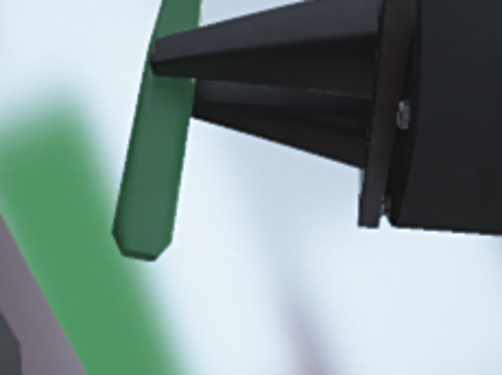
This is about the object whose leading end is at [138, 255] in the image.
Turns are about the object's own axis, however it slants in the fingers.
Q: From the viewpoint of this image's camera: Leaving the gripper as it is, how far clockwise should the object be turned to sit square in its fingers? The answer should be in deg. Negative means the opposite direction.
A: -19

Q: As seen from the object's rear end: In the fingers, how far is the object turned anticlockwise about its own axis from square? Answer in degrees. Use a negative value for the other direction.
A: +19

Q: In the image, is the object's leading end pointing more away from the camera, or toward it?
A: Toward
